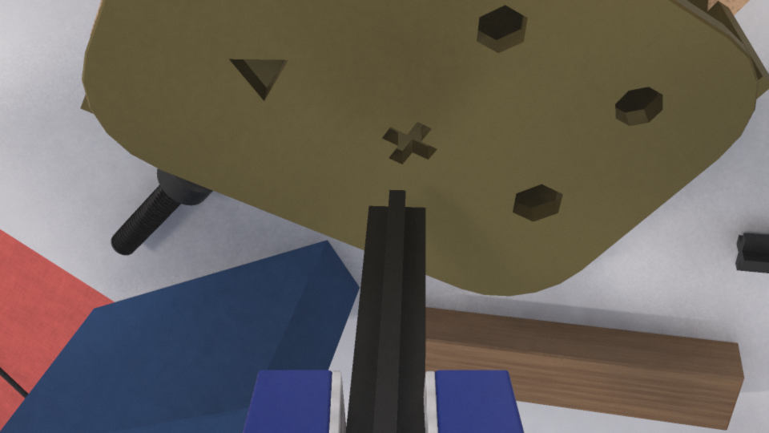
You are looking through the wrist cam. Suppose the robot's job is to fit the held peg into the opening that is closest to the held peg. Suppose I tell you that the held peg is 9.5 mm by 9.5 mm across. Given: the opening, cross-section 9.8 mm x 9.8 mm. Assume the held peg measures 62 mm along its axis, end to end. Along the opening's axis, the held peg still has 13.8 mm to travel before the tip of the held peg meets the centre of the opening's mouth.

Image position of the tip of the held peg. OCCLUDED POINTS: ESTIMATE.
x=397, y=213
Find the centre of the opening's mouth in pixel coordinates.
x=409, y=143
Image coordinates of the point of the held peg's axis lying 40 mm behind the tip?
x=387, y=407
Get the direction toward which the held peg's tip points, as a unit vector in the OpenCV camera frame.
[0.05, -0.61, 0.79]
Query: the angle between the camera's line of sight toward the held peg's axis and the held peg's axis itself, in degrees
37 degrees
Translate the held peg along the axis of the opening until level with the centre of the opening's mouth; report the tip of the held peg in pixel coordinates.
x=397, y=158
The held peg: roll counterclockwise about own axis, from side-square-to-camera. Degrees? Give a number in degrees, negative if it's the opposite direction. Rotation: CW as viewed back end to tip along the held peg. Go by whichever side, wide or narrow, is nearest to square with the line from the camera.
1
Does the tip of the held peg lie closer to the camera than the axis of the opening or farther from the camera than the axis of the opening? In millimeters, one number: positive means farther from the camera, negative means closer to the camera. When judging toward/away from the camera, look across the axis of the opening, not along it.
3.5
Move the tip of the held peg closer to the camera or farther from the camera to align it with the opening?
Closer
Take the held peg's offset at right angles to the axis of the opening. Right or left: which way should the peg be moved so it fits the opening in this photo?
right
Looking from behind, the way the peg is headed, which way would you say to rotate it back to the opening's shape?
Clockwise.
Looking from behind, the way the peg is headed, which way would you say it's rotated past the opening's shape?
Counterclockwise.
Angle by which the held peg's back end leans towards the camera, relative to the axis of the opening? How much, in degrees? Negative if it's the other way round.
8
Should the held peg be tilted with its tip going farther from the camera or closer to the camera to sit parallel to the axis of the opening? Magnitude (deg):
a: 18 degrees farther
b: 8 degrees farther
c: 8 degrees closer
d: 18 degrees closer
c
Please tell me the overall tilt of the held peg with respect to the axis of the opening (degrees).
8 degrees
